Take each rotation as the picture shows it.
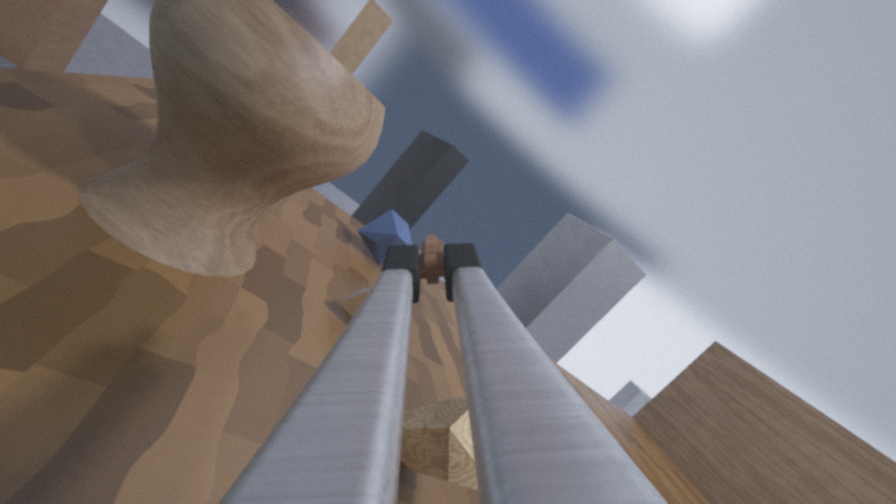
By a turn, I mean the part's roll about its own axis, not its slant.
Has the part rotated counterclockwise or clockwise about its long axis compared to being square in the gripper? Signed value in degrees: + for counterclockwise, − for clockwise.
4.6
